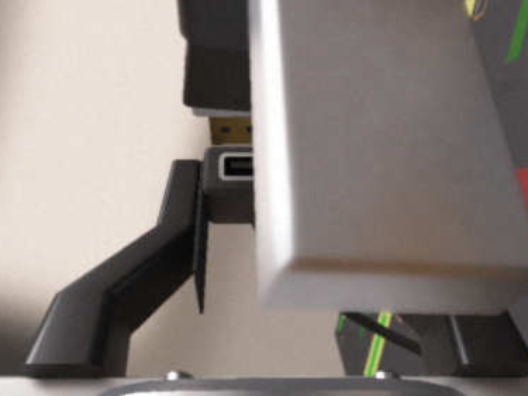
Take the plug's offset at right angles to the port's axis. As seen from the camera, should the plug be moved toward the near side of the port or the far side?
near
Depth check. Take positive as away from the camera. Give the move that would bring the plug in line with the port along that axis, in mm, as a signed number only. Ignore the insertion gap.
-3.5
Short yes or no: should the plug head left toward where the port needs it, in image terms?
No
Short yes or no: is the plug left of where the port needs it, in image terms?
Yes
